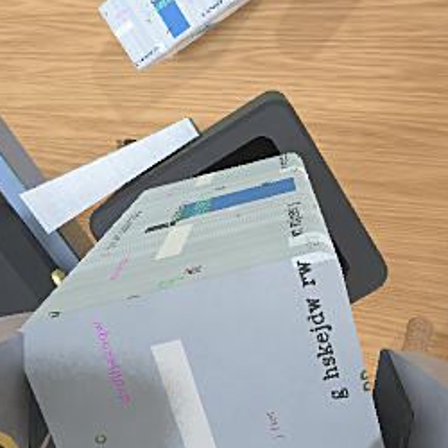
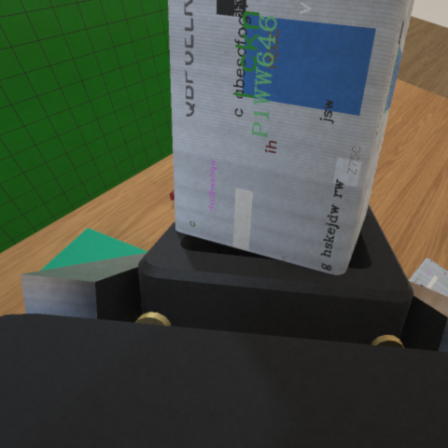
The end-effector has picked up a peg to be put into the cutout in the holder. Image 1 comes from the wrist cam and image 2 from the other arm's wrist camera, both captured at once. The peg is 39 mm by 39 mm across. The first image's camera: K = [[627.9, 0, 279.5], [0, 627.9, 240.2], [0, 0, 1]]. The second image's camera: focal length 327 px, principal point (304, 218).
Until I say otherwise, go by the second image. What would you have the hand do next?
Twist the peg 17 deg counterclockwise, as seen from its tail end. Then slide it straight in.
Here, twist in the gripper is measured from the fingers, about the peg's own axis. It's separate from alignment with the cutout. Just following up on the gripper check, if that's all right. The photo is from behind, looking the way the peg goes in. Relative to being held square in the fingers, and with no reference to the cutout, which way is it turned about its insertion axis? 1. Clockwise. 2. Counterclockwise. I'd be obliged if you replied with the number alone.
2
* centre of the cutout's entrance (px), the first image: (239, 247)
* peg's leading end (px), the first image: (240, 249)
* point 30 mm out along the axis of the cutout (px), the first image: (234, 291)
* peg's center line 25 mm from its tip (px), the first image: (235, 285)
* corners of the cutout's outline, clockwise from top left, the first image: (120, 221), (266, 130), (354, 273), (214, 353)
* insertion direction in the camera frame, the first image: [-0.03, -0.27, 0.96]
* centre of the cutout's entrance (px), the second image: (282, 219)
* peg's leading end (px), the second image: (284, 218)
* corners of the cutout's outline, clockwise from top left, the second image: (221, 186), (349, 201), (375, 270), (175, 249)
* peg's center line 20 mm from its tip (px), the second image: (293, 141)
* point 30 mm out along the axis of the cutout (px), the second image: (296, 97)
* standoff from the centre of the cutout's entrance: 0.3 mm
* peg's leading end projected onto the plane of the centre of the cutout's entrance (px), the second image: (283, 219)
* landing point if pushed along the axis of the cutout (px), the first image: (240, 248)
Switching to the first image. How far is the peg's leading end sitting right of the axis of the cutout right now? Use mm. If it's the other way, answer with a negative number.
0.2
